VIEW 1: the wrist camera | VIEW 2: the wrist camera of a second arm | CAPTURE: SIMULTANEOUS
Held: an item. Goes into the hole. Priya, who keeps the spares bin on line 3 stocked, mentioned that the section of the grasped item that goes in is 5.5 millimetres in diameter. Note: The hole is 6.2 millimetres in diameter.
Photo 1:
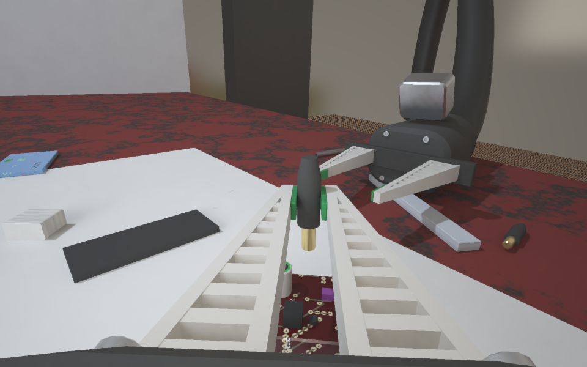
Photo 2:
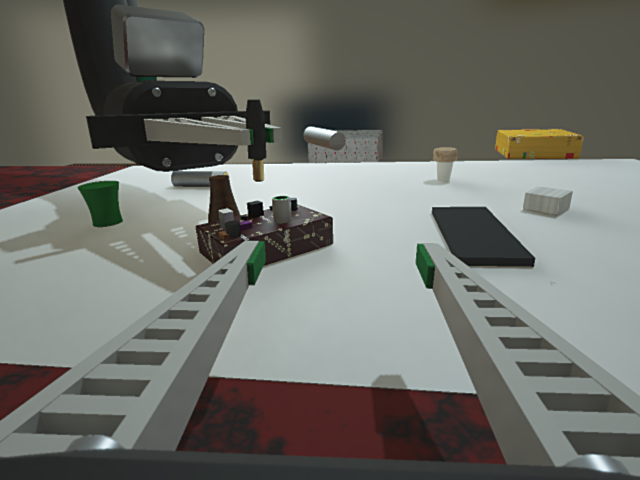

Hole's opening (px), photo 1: x=280, y=266
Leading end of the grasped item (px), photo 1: x=308, y=248
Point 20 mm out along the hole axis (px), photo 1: x=281, y=222
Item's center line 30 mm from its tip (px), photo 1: x=309, y=176
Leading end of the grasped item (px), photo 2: x=258, y=181
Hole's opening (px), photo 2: x=280, y=197
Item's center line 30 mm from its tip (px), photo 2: x=254, y=115
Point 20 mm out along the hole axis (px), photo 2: x=277, y=157
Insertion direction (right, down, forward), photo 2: [0.04, 0.93, 0.36]
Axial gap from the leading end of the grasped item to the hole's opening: 10 mm
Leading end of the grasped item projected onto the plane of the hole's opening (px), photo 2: x=260, y=201
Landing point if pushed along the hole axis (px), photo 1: x=307, y=270
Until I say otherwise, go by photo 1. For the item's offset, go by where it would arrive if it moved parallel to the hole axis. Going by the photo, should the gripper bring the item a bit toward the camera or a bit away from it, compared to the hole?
A bit away from the camera, 2 mm.
